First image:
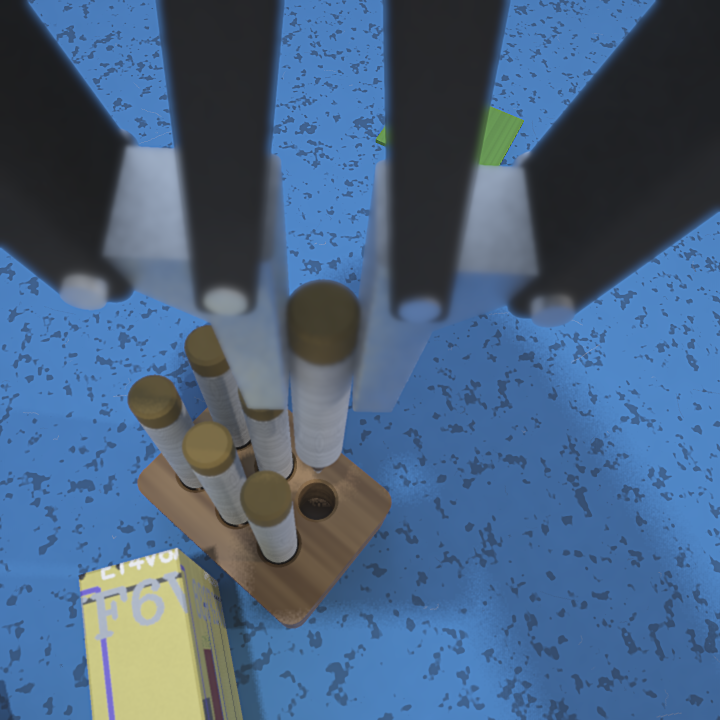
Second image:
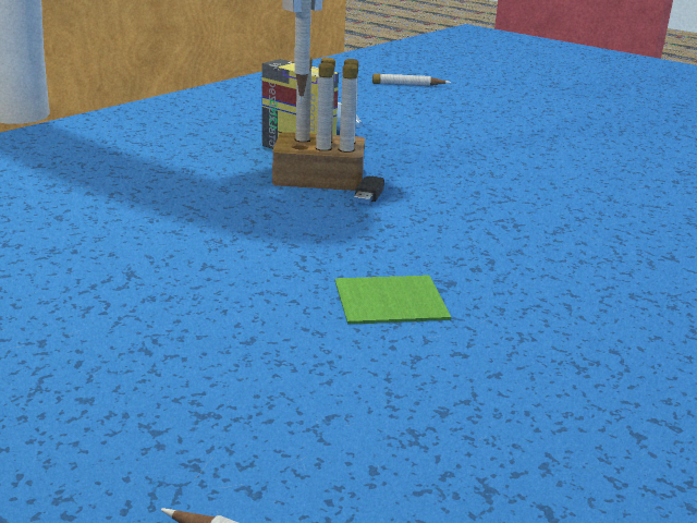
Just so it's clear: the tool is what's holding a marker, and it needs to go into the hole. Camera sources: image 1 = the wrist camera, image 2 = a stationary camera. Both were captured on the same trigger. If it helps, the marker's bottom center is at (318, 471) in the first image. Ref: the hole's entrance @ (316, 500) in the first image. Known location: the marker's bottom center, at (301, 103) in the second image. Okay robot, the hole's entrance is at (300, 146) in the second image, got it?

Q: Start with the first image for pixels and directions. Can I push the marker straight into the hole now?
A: Yes. It's lined up and straight, so guide it straight in.
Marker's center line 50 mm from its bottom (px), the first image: (320, 404)
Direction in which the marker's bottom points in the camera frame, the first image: [-0.07, 0.43, 0.90]
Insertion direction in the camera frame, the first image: [-0.07, 0.43, 0.90]
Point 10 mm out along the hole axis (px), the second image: (300, 134)
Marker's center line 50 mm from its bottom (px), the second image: (302, 37)
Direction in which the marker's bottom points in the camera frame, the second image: [-0.05, 0.90, 0.44]
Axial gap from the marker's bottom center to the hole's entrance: 34.6 mm
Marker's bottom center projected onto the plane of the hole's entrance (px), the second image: (300, 146)
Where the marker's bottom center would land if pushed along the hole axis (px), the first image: (317, 500)
